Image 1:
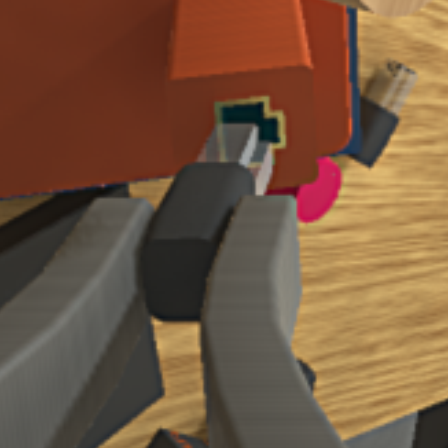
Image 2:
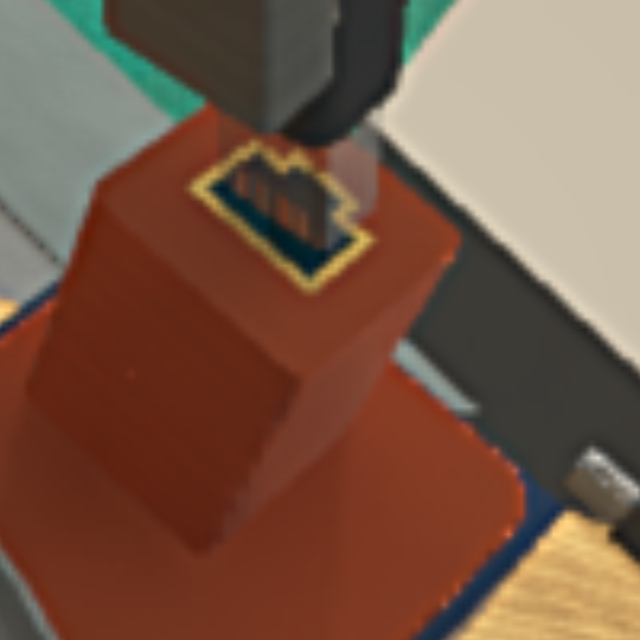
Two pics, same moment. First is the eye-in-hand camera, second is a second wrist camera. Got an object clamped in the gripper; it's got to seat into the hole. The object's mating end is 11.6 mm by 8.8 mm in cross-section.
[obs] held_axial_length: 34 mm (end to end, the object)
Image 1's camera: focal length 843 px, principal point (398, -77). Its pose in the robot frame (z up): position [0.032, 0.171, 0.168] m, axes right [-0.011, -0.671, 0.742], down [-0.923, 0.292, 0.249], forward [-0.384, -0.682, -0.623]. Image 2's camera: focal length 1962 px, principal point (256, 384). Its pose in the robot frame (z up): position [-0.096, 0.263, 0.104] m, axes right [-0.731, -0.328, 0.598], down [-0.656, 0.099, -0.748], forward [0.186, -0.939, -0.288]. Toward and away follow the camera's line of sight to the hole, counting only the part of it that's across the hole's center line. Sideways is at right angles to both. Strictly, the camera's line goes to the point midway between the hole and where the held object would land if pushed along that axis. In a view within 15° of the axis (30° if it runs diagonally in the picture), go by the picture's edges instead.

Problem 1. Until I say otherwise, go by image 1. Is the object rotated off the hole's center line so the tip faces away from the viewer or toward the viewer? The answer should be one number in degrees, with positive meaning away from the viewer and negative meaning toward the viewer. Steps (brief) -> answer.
Tip at (238, 155)
30 mm back along its center line: (191, 263)
If it were straight, that would be at (243, 295)
The difference has a component of 31.4 px toward the viewer
At about 5.79 px/mm, that's 31.4 / 5.79 = 5.4 mm
Its back end leans asin(5.4 / 30) = 10° that way, so its tip points away from the viewer
Answer: 10

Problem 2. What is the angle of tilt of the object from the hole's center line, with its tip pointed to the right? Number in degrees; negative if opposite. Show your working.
Tip at (238, 155)
30 mm back along its center line: (191, 263)
If it were straight, that would be at (243, 295)
The difference has a component of 50.6 px to the left
At about 7.75 px/mm, that's 50.6 / 7.75 = 6.5 mm
Its back end leans asin(6.5 / 30) = 13° that way, so its tip points to the right
Answer: 13

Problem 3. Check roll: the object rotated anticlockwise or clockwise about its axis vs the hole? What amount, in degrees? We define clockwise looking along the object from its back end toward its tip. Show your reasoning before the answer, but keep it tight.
Across its tip, its midline runs from (212, 156) to (265, 155)
Matched to the hole, that would run from (212, 156) to (265, 155)
So it's rolled about 0°
Answer: 0°
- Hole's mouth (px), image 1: (244, 133)
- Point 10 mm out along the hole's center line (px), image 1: (246, 171)
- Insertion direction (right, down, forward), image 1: [-0.19, -0.37, 0.91]
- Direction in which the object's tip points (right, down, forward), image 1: [0.02, -0.20, 0.98]
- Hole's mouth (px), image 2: (281, 214)
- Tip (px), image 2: (296, 195)
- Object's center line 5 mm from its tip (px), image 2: (298, 157)
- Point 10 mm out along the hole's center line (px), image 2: (317, 141)
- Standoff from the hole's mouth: 4.6 mm
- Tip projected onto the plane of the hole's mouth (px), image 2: (281, 227)
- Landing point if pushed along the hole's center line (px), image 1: (238, 139)

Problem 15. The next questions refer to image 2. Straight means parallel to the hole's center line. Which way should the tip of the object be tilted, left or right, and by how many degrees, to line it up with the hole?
Left, 15 degrees

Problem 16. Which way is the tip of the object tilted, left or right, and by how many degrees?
Right, 15 degrees
